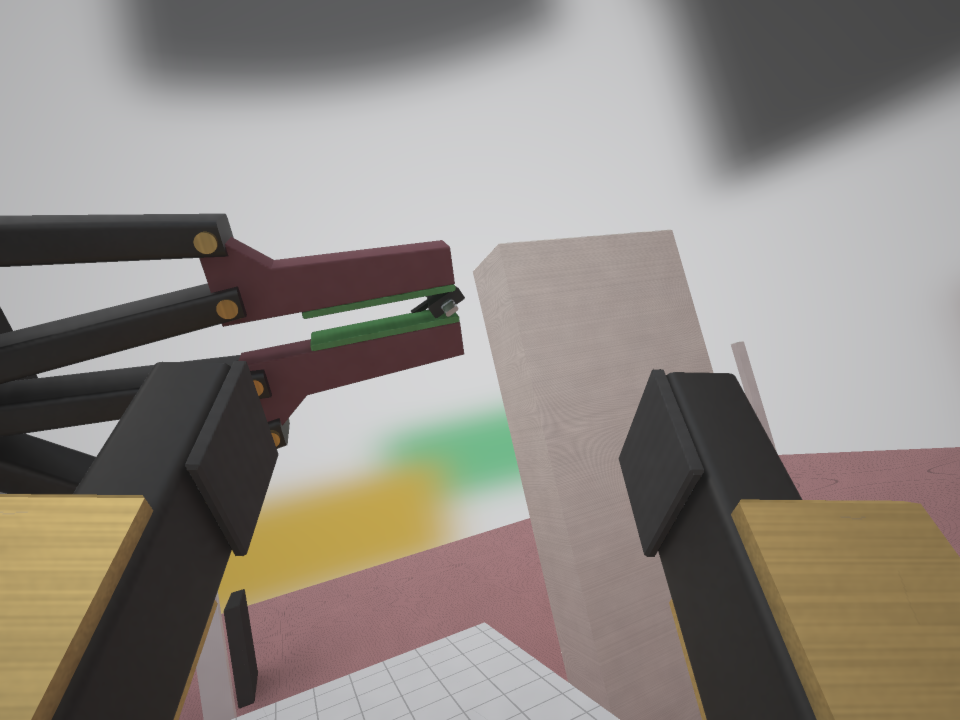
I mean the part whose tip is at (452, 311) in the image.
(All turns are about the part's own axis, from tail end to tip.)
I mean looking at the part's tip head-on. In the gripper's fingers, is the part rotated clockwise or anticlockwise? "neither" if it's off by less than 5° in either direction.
anticlockwise
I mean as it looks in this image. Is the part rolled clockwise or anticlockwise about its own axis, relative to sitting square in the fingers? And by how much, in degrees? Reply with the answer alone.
anticlockwise, 25.7°
